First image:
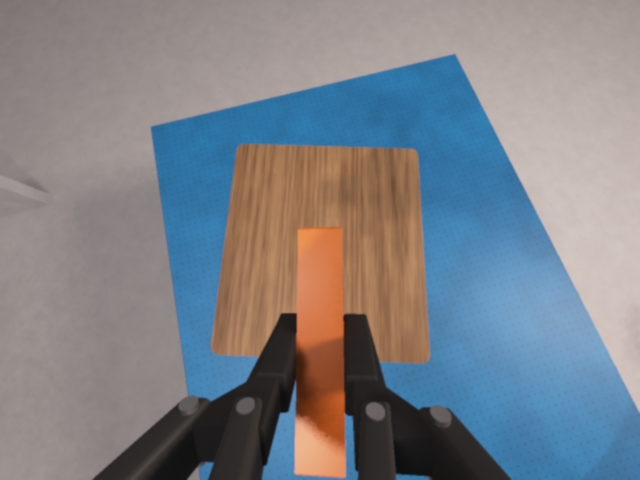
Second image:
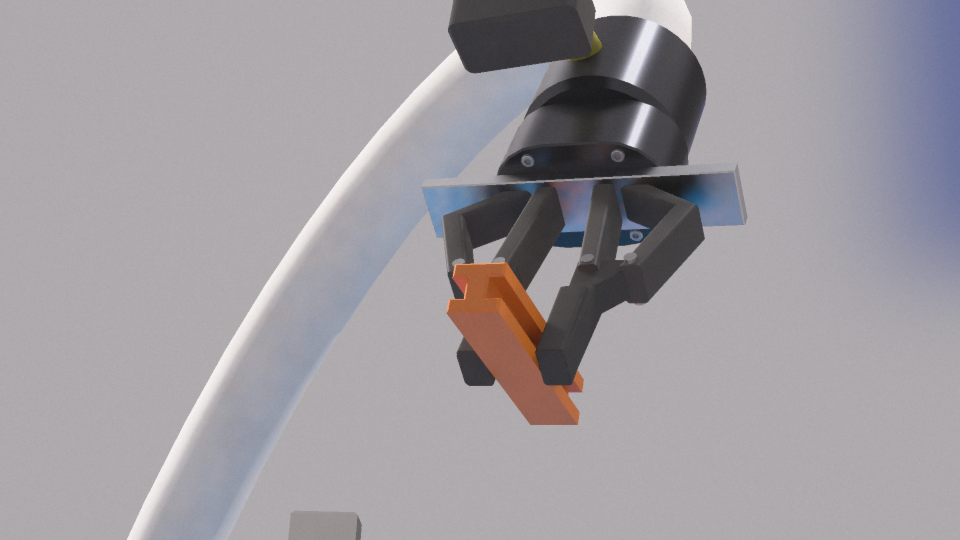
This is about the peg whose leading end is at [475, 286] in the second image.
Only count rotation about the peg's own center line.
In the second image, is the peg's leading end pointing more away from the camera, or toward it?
Toward
